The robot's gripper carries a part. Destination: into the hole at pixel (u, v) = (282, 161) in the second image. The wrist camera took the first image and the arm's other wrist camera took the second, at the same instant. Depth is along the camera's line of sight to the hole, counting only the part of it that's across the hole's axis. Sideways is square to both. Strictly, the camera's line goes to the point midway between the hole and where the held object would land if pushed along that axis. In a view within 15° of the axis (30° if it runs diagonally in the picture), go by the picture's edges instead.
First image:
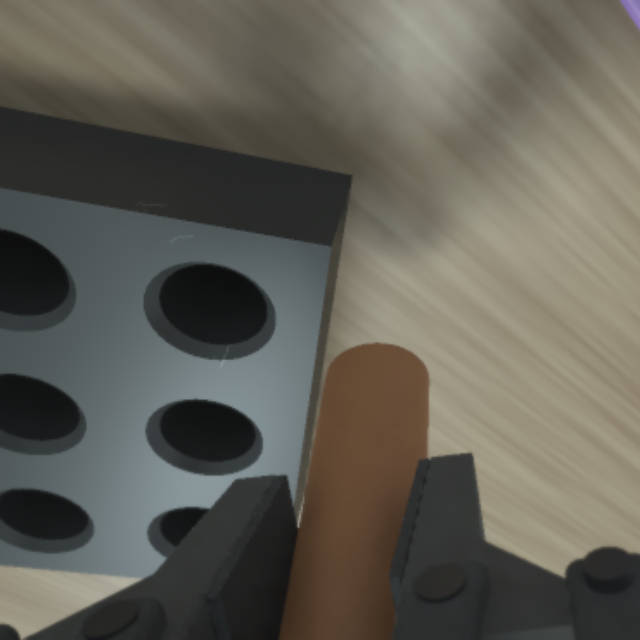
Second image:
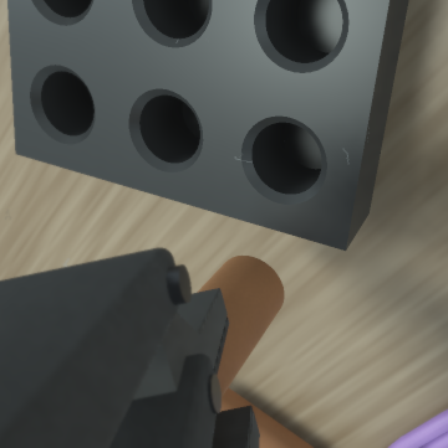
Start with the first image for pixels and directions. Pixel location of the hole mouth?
[210, 313]

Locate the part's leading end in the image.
[379, 372]

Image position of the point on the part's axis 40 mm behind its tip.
[355, 608]

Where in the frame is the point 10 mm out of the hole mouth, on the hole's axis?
[190, 355]

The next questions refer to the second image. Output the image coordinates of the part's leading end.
[254, 282]

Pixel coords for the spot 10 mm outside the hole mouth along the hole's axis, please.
[264, 175]

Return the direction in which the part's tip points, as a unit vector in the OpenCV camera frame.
[0.34, -0.32, 0.89]

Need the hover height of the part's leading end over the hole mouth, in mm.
6.8 mm

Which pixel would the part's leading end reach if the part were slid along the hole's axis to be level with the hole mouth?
[266, 269]

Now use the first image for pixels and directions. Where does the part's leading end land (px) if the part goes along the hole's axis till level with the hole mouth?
[383, 343]

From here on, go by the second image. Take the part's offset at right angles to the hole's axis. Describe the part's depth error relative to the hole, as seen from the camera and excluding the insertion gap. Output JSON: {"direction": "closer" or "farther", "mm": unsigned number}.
{"direction": "farther", "mm": 24.0}

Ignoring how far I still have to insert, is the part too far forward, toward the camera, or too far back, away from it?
It's too far back.

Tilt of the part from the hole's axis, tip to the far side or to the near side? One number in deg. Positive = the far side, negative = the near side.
-2

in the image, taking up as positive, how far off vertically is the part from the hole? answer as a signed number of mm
-15.4 mm

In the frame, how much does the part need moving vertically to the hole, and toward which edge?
15.4 mm, toward the top edge
